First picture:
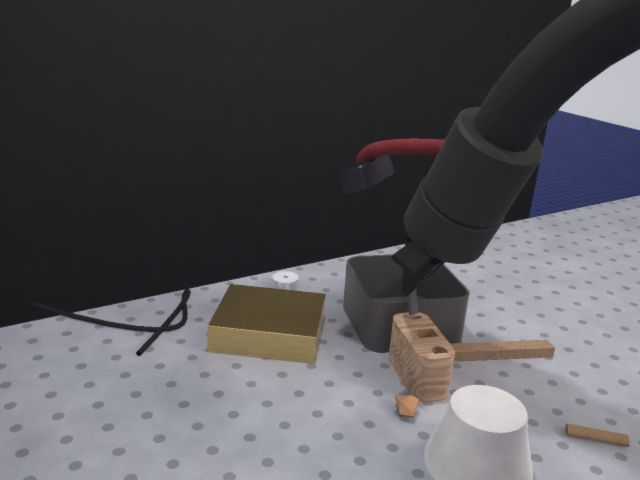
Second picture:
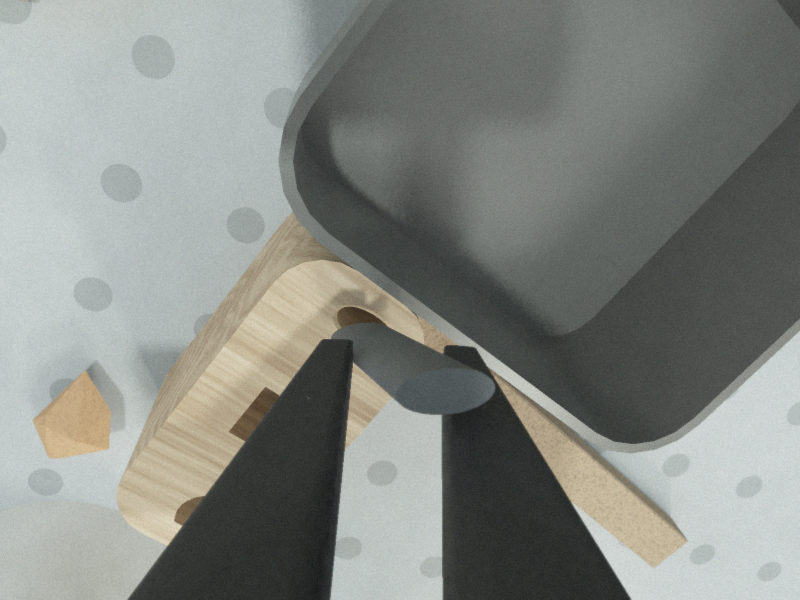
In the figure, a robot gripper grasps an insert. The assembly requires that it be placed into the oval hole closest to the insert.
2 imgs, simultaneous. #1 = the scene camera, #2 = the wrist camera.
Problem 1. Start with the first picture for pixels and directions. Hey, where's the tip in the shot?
(413, 313)
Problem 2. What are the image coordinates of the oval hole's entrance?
(414, 317)
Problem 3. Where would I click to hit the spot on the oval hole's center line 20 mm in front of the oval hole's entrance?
(416, 299)
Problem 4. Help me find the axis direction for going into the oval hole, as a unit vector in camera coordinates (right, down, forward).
[-0.06, 0.92, 0.39]
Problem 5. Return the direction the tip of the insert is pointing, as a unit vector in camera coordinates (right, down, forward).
[0.09, 0.99, 0.10]
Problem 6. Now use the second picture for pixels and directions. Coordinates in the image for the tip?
(363, 337)
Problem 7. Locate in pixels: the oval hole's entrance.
(366, 330)
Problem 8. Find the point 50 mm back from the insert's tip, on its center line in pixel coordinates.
(441, 388)
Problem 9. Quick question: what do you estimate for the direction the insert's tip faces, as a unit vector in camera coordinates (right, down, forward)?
[-0.27, -0.08, 0.96]
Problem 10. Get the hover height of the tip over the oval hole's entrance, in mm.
4.2 mm
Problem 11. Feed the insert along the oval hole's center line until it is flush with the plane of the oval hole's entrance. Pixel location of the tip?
(362, 329)
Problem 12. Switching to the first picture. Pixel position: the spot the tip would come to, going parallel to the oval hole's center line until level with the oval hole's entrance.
(413, 317)
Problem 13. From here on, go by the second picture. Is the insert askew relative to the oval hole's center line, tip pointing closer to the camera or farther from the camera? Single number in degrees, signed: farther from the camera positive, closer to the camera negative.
16
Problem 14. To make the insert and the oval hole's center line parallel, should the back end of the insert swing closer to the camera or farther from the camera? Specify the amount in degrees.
Farther, 16 degrees
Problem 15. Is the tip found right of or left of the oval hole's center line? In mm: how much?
Left, 0.9 mm
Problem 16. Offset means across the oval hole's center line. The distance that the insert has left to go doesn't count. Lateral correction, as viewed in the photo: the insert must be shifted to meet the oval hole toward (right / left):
Right
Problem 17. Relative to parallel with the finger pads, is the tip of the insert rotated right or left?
Left
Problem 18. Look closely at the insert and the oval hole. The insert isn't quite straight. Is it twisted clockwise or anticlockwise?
anticlockwise
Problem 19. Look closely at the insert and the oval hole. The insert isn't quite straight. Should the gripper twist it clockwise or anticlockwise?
clockwise
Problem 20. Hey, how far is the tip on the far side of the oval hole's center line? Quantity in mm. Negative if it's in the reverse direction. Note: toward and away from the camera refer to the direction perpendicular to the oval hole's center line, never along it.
-0.6
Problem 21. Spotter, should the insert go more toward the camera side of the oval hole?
No
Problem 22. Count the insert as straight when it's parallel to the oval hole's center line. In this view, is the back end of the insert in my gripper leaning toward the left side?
No
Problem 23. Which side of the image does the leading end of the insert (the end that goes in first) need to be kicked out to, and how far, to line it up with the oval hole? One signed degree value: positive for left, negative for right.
-11°
